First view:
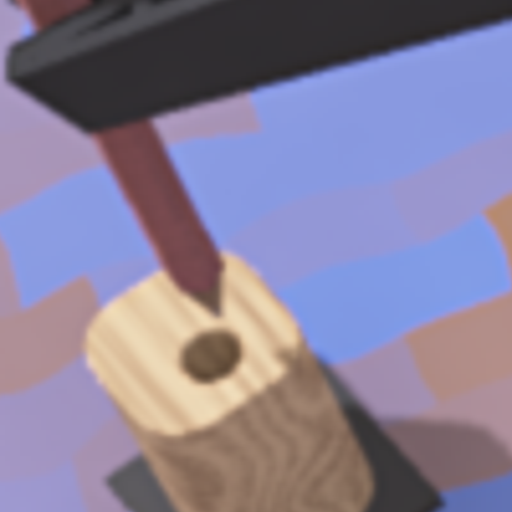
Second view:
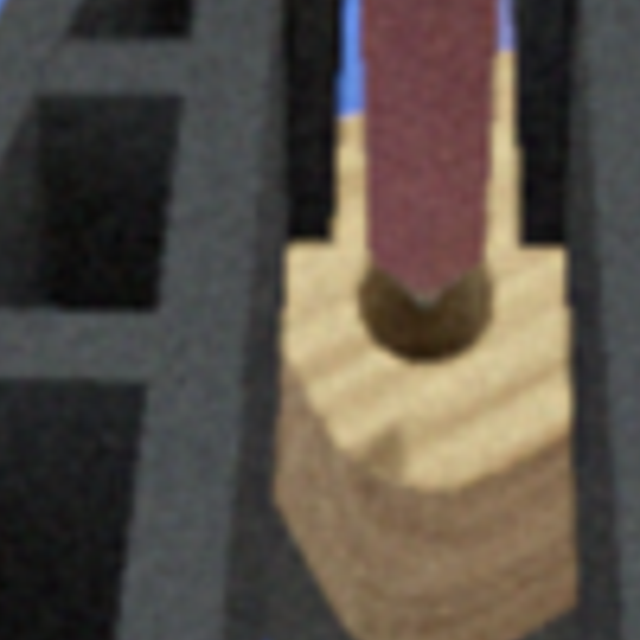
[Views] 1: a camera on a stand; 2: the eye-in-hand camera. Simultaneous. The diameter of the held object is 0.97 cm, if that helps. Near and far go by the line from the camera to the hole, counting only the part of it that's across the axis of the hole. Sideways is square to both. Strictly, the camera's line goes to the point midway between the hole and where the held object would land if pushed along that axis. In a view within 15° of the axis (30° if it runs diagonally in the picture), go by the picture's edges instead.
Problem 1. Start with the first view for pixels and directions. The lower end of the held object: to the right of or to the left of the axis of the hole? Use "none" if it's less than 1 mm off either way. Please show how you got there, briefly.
Lower end at [219, 316], hole at [211, 355]
Gap along the axis ≈ 10.7 mm
Pushed straight in, it lands at [237, 350]
Its miss has a component of 24.9 px to the right
Scale that way ≈ 6.14 px/mm
Offset = 24.9 / 6.14 = 4.1 mm
Answer: Right
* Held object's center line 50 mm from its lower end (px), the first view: [127, 141]
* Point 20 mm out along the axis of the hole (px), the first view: [177, 290]
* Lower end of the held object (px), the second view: [426, 298]
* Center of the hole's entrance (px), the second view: [425, 297]
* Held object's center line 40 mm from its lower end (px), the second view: [428, 62]
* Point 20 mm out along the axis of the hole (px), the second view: [426, 193]
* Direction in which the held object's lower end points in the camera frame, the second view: [0.00, 0.56, 0.83]
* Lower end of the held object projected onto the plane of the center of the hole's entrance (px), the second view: [425, 350]
